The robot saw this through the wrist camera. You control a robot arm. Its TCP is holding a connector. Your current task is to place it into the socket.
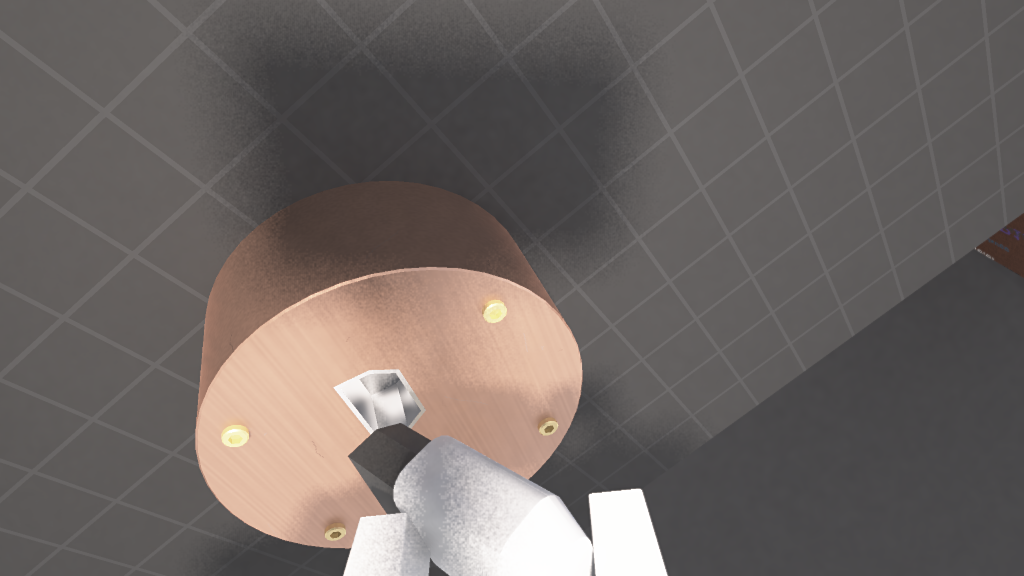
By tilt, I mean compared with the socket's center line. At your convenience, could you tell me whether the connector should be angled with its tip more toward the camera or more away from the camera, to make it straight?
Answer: Toward

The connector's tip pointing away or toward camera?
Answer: away
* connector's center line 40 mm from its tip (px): (547, 572)

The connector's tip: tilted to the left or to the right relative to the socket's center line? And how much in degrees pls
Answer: left, 28°

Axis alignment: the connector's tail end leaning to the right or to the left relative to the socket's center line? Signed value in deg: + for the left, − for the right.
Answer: -28
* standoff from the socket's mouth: 23 mm
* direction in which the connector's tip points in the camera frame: [-0.71, -0.20, 0.67]
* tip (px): (392, 467)

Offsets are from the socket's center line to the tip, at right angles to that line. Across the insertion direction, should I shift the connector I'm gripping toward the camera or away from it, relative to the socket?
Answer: I should shift it away from the camera.

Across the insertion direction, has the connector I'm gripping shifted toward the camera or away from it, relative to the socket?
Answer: It has shifted toward the camera.

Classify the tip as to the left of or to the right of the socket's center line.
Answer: left

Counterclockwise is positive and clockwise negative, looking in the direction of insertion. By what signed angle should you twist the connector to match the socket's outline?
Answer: +4°

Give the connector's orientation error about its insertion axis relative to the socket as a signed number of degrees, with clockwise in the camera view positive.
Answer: 4°
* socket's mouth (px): (385, 403)
